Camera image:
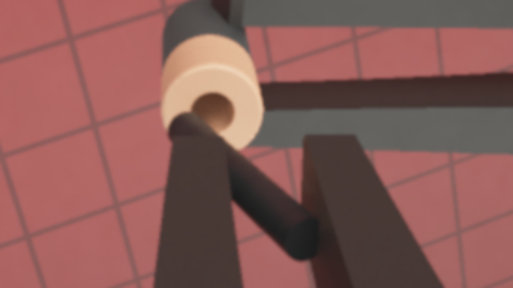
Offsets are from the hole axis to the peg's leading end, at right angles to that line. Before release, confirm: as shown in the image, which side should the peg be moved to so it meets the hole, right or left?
Right
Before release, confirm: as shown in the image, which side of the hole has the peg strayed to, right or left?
Left
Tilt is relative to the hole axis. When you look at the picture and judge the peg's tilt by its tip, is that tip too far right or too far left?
The tip is too far left.
